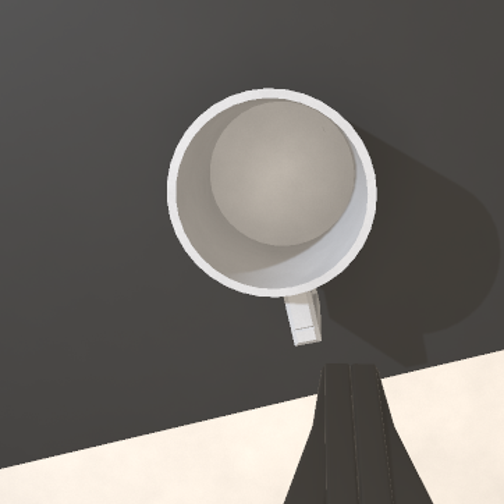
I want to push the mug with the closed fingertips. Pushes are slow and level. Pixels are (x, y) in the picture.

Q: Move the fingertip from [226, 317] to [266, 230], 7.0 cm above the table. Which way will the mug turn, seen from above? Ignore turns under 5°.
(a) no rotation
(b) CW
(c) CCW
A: a
